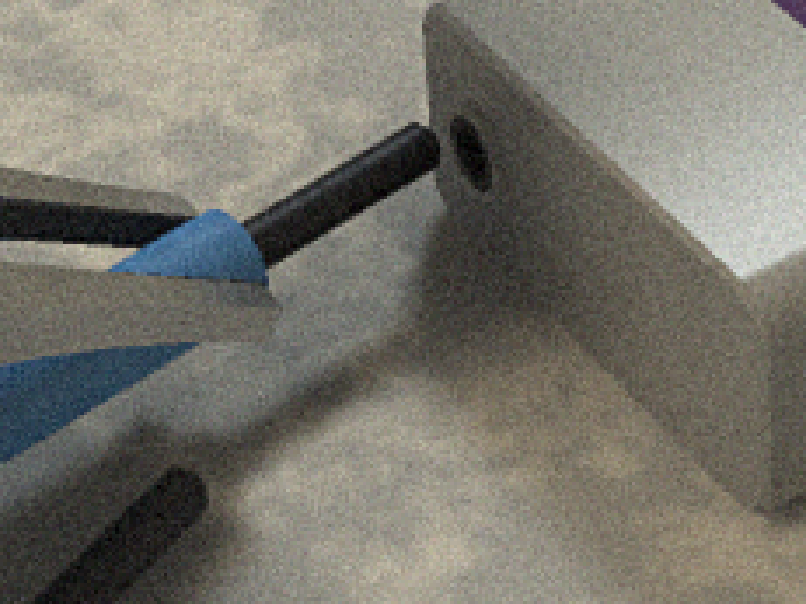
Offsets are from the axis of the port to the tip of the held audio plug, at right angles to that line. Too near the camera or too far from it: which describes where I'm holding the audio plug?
Too far from it.
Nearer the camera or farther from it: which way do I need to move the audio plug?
Nearer the camera.
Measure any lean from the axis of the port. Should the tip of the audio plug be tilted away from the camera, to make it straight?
No
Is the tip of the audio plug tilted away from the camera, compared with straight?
Yes
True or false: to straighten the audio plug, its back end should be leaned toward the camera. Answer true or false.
false
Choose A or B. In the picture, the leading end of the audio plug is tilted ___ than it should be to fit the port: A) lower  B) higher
B
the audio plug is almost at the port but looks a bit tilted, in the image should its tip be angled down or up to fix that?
its tip should be angled down.
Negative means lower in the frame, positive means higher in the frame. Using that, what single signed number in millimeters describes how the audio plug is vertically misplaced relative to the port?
+3 mm
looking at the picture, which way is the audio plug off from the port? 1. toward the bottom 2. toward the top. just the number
2
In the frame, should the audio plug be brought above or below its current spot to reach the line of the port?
Below
